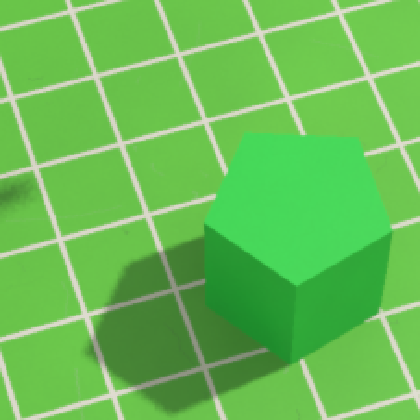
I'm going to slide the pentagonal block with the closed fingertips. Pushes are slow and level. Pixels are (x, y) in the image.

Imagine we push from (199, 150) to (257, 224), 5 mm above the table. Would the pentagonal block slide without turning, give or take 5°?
Yes

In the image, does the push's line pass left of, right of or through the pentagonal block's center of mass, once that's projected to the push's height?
Through it

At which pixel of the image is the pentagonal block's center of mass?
(296, 244)

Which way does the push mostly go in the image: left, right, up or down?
down
